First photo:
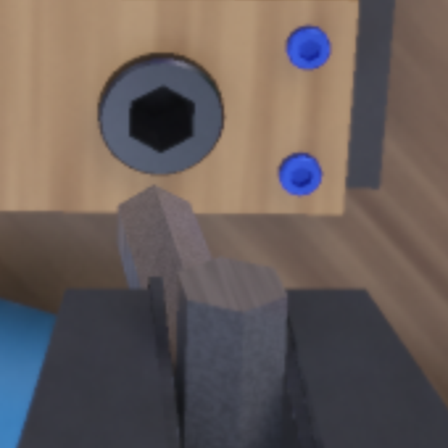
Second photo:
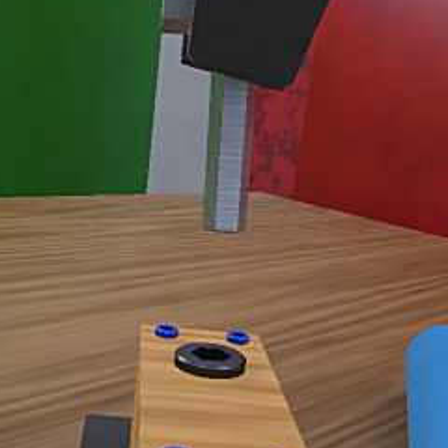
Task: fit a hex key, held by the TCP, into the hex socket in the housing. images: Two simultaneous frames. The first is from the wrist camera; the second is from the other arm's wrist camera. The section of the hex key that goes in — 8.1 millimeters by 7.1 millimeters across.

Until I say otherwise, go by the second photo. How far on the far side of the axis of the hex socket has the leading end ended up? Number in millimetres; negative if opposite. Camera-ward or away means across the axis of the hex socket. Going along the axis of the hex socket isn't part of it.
-2.8

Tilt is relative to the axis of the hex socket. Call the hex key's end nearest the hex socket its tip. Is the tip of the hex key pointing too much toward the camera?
Yes

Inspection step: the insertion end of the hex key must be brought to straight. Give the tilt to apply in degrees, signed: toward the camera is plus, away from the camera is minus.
-4°

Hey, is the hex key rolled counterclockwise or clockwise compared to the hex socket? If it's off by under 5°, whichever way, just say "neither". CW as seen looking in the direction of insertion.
neither

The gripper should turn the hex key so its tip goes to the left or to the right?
So the tip goes to the left.

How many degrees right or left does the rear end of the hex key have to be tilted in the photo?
3° right.
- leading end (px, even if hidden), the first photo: (152, 220)
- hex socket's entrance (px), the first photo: (161, 119)
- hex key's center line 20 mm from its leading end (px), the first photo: (187, 325)
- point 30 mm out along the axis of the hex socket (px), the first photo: (184, 253)
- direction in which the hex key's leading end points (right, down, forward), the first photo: [-0.08, -0.23, 0.97]
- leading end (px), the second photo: (223, 230)
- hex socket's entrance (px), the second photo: (211, 354)
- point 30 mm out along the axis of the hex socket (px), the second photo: (230, 204)
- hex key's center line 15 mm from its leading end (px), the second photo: (229, 147)
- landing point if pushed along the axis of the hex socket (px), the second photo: (207, 358)
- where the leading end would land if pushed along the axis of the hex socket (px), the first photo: (137, 111)

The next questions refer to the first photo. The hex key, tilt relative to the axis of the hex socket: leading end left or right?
left

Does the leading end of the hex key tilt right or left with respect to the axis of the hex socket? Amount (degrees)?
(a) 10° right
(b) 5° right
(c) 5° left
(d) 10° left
c

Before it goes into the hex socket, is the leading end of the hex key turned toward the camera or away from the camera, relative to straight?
away

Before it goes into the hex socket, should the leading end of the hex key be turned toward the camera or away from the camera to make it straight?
toward
